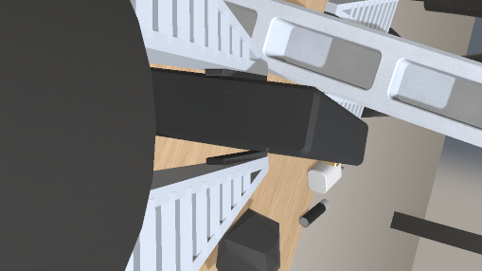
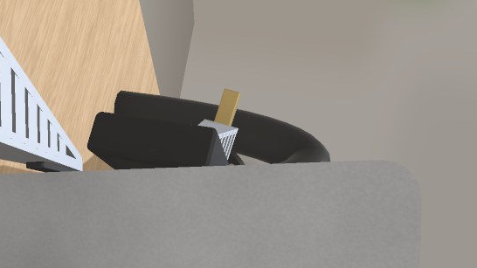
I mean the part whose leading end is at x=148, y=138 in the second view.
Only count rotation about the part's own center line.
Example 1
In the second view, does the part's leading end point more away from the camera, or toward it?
Toward
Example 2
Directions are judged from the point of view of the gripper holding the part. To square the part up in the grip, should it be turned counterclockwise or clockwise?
Counterclockwise
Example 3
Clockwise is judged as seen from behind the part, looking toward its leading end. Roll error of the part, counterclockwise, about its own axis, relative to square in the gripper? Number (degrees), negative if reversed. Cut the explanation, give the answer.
-6.7
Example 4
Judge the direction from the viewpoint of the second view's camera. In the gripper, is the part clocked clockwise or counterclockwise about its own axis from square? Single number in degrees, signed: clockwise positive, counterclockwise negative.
-6.7
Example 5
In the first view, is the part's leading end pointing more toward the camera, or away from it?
Away
